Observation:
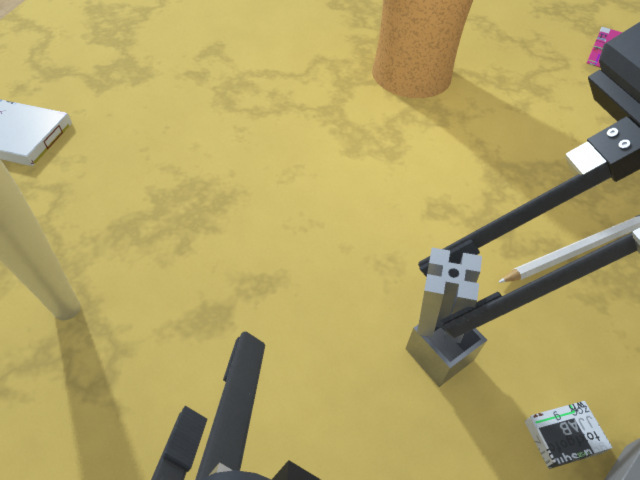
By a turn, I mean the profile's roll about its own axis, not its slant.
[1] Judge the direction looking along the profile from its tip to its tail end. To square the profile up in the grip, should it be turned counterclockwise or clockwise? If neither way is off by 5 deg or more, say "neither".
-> Clockwise
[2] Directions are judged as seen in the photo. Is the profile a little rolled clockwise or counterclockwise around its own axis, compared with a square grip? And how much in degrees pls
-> 25.6 deg clockwise
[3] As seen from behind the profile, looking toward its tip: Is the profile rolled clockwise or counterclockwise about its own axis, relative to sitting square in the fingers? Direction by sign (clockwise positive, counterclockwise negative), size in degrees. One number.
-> 25.6
